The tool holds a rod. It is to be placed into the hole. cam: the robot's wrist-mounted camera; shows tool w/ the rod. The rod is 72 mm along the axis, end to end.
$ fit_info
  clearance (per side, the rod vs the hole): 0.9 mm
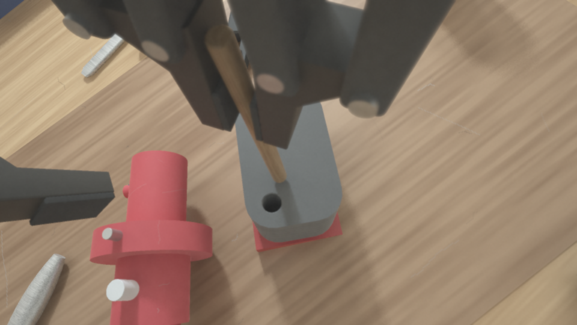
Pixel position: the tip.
[279, 176]
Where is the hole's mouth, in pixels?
[271, 202]
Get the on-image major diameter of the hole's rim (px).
20 px
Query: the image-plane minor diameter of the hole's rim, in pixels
19 px
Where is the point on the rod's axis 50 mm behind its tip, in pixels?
[248, 104]
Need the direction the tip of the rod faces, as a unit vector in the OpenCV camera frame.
[0.13, 0.38, 0.92]
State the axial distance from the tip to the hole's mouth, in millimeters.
1.8 mm
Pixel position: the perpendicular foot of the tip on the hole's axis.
[271, 201]
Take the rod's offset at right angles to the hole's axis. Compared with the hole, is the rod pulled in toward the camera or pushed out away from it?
Pushed out
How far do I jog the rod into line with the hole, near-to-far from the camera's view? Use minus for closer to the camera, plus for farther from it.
-8.9 mm
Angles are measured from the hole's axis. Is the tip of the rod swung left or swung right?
It's swung right.
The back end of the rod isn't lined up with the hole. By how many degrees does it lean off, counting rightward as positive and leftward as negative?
-5.2°
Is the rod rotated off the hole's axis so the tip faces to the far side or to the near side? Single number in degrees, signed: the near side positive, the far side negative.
1.3
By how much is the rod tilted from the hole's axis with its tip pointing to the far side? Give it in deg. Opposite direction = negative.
-1.3
